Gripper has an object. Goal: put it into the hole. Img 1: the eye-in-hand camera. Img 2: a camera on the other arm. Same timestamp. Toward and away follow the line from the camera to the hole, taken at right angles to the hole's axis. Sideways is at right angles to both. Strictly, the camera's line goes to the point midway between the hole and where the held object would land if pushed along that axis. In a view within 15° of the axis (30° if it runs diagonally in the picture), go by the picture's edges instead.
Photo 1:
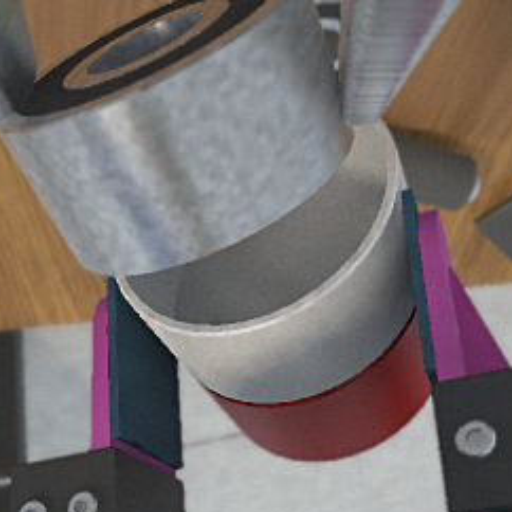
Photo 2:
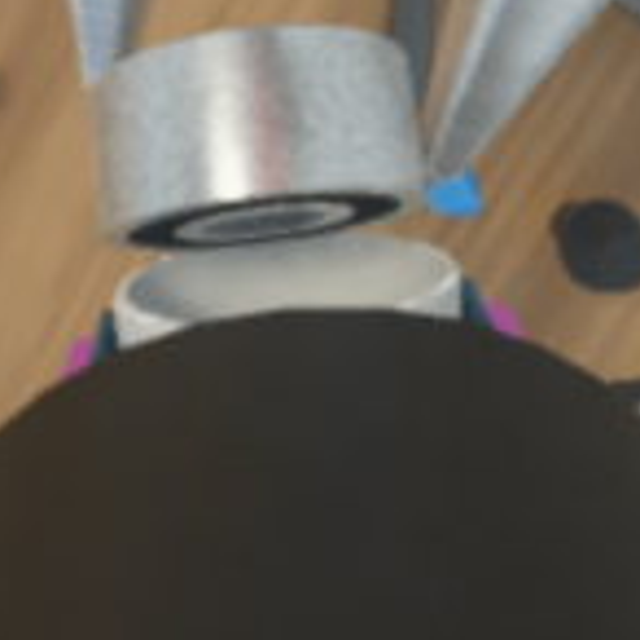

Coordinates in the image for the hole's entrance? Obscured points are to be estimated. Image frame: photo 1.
[245, 201]

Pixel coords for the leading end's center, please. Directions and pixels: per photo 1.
[210, 186]

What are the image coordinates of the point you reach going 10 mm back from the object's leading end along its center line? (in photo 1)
[175, 110]

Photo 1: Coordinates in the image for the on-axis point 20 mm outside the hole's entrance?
[180, 82]

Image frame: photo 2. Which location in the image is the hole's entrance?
[285, 273]

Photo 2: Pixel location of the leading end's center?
[264, 223]

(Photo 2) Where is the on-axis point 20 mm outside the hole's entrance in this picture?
[272, 113]

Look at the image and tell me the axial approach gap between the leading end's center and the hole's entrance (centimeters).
0.7

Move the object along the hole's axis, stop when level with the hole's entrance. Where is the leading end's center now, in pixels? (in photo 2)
[269, 282]

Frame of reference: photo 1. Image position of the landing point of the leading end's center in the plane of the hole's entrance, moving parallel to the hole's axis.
[232, 224]

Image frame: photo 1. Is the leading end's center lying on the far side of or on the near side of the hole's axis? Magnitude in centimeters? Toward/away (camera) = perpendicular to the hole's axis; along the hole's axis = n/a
0.2 cm to the near side

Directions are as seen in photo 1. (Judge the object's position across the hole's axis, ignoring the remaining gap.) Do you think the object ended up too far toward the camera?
Yes

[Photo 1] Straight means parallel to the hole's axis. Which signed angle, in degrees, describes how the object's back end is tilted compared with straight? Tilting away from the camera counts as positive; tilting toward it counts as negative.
+21°

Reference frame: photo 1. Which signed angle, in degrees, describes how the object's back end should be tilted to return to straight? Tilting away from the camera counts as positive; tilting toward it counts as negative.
-21°
